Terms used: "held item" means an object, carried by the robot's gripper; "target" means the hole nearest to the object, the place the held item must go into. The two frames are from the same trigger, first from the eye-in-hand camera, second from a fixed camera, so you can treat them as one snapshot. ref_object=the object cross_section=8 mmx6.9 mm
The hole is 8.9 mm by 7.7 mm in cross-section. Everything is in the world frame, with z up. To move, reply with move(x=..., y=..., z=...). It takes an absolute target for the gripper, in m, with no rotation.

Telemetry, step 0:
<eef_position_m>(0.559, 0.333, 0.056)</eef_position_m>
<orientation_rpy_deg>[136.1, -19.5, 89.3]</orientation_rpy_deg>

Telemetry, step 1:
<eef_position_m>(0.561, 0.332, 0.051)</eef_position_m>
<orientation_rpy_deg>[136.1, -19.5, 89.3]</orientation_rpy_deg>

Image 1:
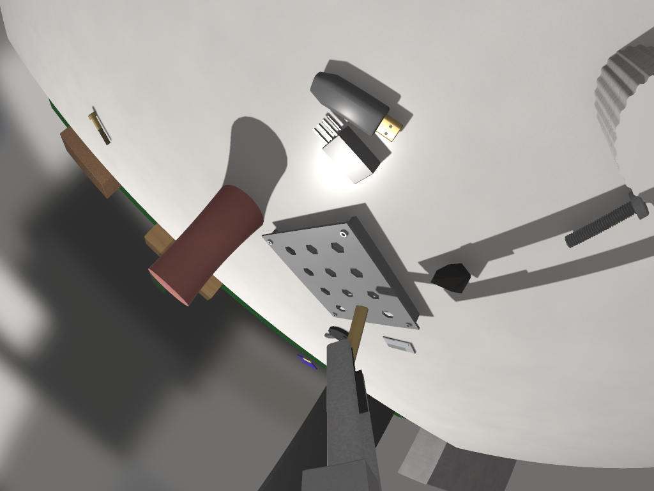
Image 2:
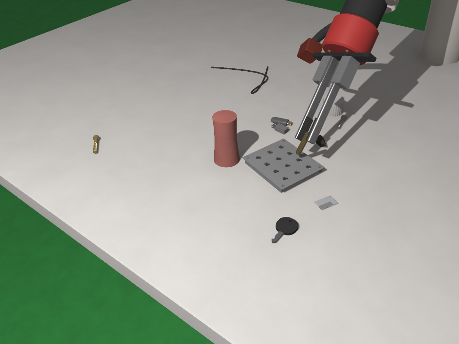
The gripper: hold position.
move(x=0.561, y=0.332, z=0.051)

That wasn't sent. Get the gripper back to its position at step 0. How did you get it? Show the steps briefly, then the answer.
Now at (0.561, 0.332, 0.051)
Move by (-0.002, 0.001, 0.005)
x: 0.561 - 0.002 = 0.559
y: 0.332 + 0.001 = 0.333
z: 0.051 + 0.005 = 0.056
=> move(x=0.559, y=0.333, z=0.056)

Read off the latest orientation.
[136.1, -19.5, 89.3]
